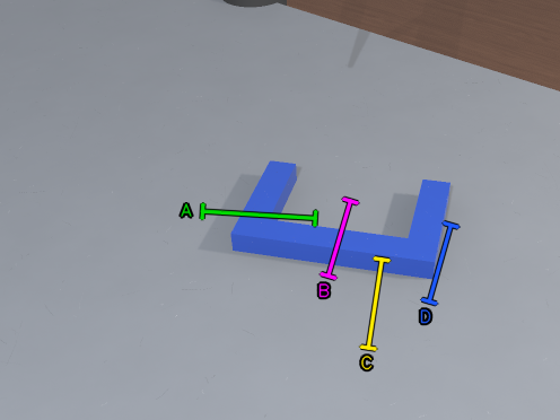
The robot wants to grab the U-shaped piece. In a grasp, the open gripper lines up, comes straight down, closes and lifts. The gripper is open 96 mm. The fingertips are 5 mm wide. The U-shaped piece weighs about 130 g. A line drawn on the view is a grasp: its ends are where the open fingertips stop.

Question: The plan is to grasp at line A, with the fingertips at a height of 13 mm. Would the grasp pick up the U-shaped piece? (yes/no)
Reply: yes
